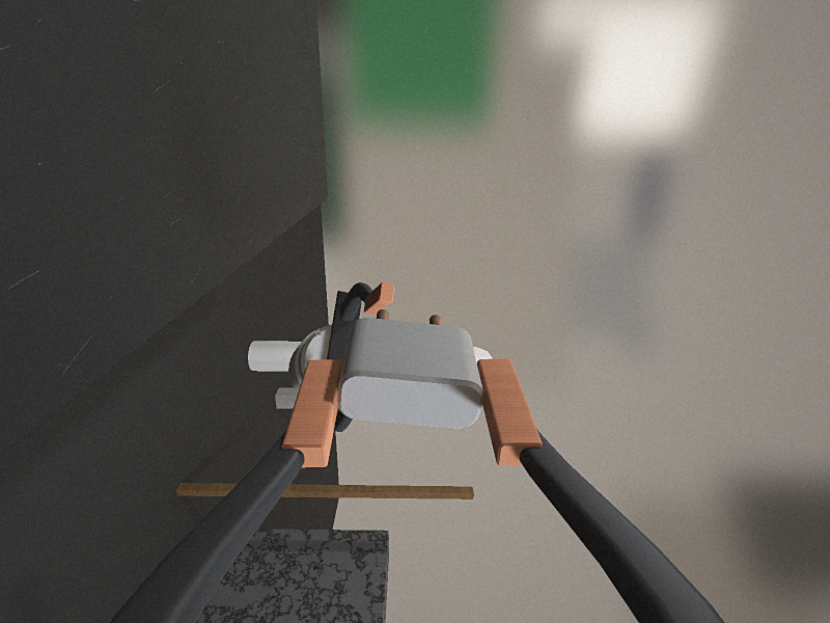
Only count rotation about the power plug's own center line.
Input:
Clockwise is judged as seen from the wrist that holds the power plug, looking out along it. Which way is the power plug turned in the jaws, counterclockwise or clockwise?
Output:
clockwise
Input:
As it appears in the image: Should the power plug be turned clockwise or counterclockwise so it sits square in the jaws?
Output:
counterclockwise
